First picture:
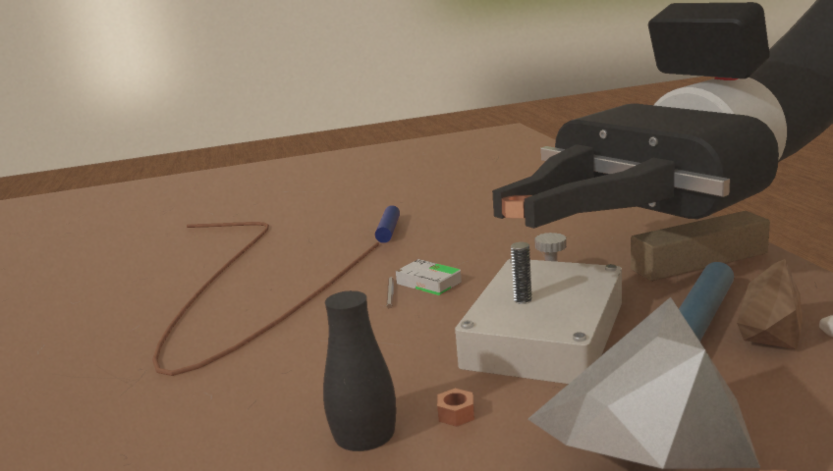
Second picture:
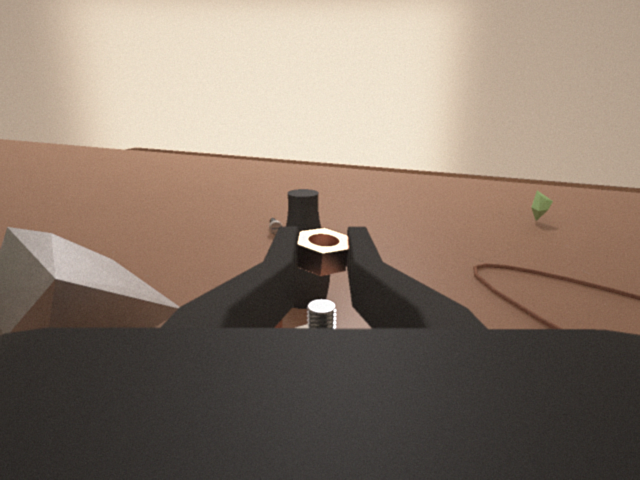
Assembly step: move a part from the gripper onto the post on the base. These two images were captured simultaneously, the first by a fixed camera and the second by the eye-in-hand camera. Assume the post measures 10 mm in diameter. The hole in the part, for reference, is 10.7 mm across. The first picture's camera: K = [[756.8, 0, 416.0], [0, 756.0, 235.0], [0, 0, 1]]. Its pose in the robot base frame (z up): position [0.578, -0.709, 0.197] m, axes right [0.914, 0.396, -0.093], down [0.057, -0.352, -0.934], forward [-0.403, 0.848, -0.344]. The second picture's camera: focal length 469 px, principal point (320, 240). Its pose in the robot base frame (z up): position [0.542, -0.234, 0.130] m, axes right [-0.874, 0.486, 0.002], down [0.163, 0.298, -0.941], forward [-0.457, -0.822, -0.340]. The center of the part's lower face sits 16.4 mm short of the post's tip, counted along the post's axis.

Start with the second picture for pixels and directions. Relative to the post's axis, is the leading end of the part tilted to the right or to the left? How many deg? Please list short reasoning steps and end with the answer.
Leading end at (321, 262)
10 mm back along its center line: (324, 235)
If it were straight, that would be at (321, 234)
The difference has a component of 2.5 px to the right
At about 3.07 px/mm, that's 2.5 / 3.07 = 0.8 mm
Its rear end leans asin(0.8 / 10) = 5° that way, so its leading end points to the left
Answer: 5 degrees left
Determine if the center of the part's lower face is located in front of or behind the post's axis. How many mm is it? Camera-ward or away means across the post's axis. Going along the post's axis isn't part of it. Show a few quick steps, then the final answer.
The second picture: leading end at (321, 262), post at (321, 305)
The first picture: leading end at (519, 214), post at (520, 245)
Let g be the gap along the axis, d the offset away from the second picture's camera, and s the offset to the right in the second picture
s ≈ 0.0 mm
In the second picture it looks 14.2 mm out along the axis: 0.88 g + 0.47 d = 14.2
In the first picture it looks 15.4 mm out along the axis: 0.93 g - 0.25 d + 0.27 s = 15.4
Solving: g = 16.4 mm, d = -0.5 mm
Answer: 0.5 mm in front
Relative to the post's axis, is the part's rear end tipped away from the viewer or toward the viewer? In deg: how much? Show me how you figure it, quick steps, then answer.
Leading end at (321, 262)
10 mm back along its center line: (324, 235)
If it were straight, that would be at (321, 234)
The difference has a component of 0.9 px toward the viewer
At about 1.01 px/mm, that's 0.9 / 1.01 = 0.9 mm
Its rear end leans asin(0.9 / 10) = 5° that way, so its leading end points away from the viewer
Answer: 5 degrees toward
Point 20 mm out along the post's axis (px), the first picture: (518, 208)
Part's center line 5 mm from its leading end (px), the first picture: (519, 205)
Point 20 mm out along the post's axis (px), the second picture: (321, 252)
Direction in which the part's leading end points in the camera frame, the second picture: [-0.08, 0.90, 0.42]
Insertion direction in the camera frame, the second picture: [0.00, 0.94, 0.34]
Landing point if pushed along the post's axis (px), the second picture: (321, 306)
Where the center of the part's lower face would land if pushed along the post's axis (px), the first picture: (521, 244)
